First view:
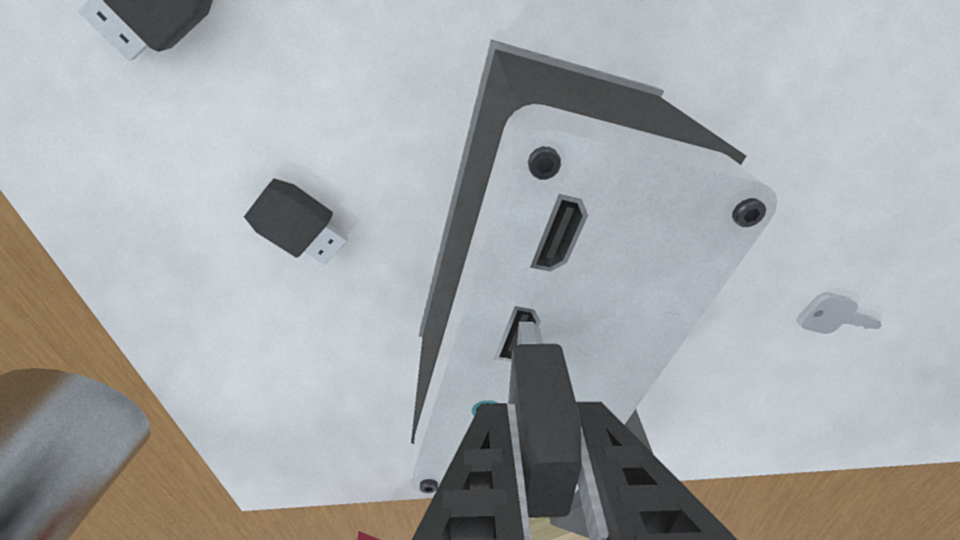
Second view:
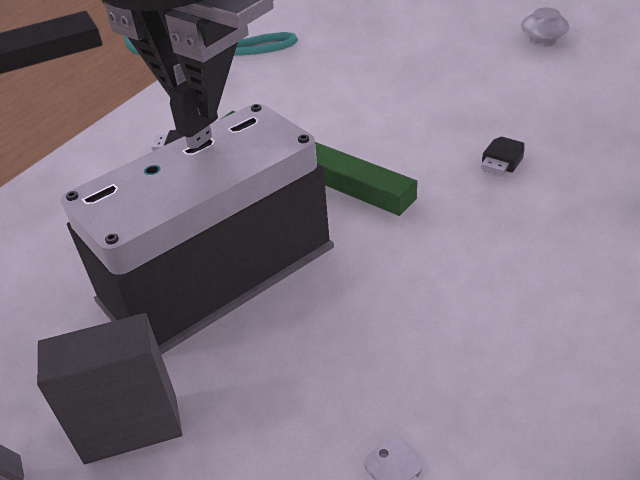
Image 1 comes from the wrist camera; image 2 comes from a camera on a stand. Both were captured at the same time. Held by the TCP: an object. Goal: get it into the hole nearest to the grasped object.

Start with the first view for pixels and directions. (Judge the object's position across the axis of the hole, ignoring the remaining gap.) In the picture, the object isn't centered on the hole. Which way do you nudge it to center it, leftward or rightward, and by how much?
Leftward, 1.6 mm
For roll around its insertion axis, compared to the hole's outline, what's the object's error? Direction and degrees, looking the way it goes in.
Counterclockwise 14°
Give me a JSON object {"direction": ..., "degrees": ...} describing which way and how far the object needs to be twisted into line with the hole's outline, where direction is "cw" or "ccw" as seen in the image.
{"direction": "cw", "degrees": 14}
